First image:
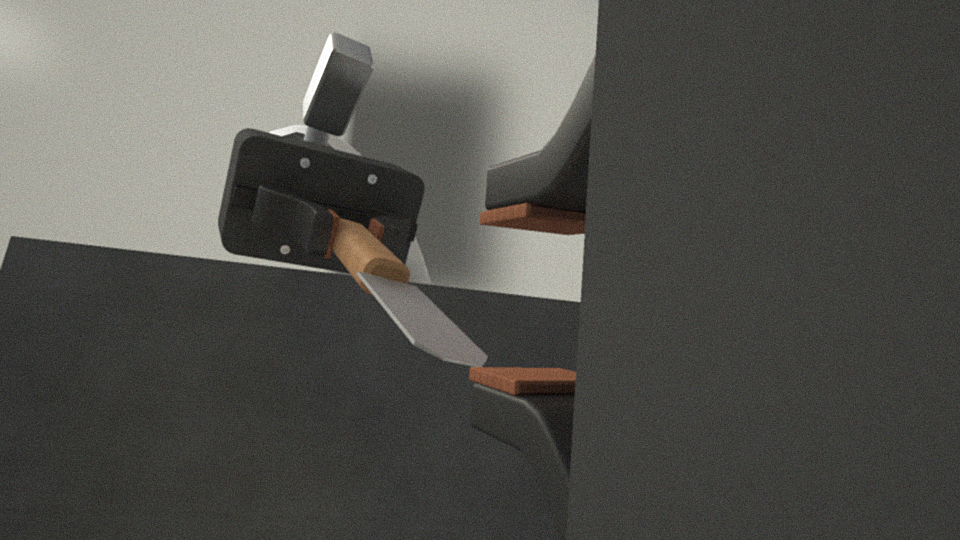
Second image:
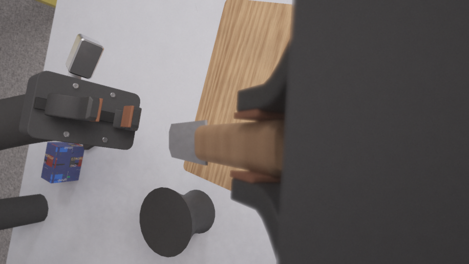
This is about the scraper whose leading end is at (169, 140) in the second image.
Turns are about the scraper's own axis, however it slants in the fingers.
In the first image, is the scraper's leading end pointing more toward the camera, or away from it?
toward
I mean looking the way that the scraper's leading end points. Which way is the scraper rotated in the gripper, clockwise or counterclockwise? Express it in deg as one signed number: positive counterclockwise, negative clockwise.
5
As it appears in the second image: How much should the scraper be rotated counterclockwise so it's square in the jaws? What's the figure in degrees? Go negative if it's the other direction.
-5
